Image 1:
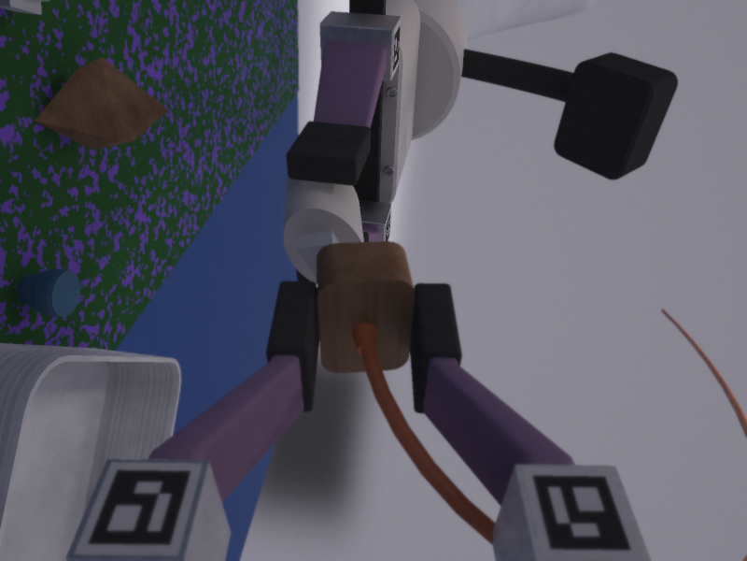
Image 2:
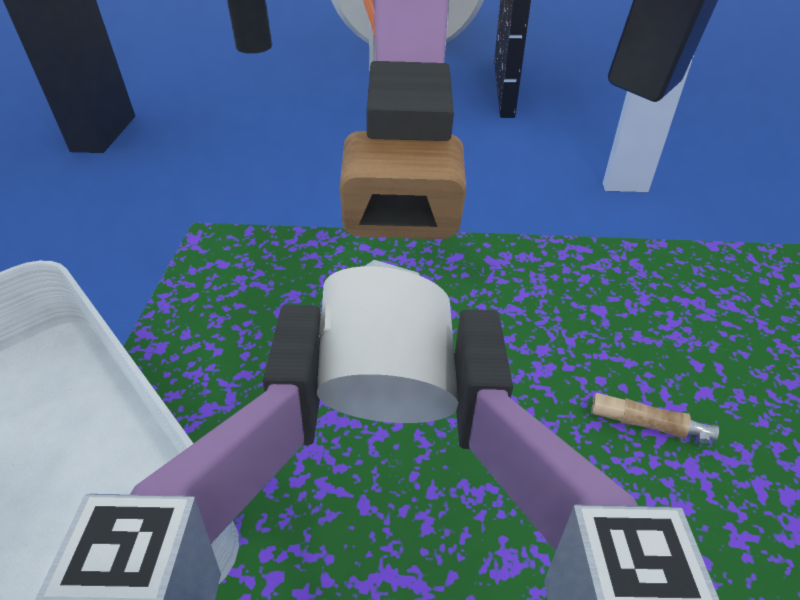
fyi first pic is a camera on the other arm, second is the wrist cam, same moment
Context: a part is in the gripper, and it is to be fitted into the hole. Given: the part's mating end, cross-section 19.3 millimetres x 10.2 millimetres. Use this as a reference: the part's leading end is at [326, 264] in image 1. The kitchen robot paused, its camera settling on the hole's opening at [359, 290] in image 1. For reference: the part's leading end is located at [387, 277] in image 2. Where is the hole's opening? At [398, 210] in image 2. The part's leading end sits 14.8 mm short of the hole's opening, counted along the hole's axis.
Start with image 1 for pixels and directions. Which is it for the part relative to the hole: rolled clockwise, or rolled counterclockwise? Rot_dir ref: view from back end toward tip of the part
Clockwise

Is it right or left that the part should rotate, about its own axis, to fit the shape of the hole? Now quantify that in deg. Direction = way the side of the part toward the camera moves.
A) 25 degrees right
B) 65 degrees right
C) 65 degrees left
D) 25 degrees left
A

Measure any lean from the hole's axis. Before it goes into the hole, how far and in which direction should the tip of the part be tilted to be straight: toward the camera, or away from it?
2° toward the camera

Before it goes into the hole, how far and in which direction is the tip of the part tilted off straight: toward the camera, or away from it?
2° away from the camera

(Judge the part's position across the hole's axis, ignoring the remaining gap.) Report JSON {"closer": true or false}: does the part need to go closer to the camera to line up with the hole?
{"closer": true}

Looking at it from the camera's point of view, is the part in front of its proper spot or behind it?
behind

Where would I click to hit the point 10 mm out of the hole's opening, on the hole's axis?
[357, 267]

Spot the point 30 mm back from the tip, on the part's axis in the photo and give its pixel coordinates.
[324, 206]

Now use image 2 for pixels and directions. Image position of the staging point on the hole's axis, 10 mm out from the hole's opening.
[398, 240]

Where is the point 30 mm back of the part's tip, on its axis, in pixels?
[389, 383]

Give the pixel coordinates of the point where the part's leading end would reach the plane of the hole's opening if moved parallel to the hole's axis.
[389, 233]

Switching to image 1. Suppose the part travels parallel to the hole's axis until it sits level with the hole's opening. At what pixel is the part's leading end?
[327, 298]

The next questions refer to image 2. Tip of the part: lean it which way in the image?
Right
